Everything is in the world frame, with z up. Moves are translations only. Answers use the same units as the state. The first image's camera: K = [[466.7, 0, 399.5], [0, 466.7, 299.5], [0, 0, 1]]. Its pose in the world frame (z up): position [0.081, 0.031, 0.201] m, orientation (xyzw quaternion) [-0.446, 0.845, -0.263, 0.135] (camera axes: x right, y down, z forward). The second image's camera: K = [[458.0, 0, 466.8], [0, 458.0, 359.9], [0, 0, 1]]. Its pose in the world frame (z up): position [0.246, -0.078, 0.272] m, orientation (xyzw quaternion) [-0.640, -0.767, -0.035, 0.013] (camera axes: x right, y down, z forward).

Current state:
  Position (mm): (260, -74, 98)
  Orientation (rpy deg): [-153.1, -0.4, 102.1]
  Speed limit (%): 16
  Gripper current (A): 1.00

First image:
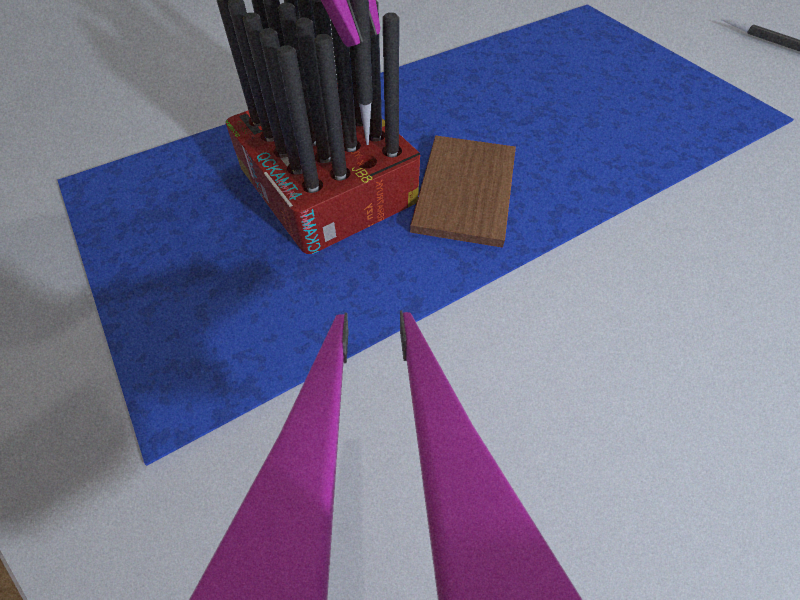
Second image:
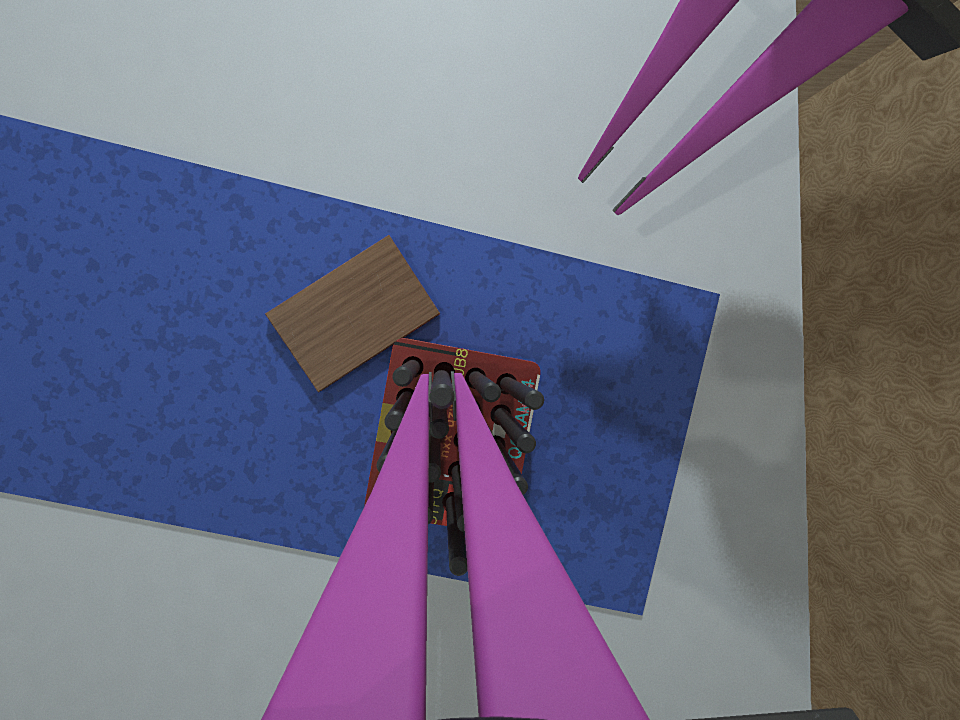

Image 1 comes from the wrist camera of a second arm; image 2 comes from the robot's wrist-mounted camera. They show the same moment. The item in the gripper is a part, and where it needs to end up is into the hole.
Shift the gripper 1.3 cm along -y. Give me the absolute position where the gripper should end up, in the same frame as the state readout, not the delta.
(260, -87, 98)
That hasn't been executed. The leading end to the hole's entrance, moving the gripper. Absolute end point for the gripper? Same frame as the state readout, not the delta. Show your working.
Now at (260, -74, 98)
Move by (-1, 2, -10)
x: 260 - 1 = 259
y: -74 + 2 = -72
z: 98 - 10 = 88
Final answer: (259, -72, 88)
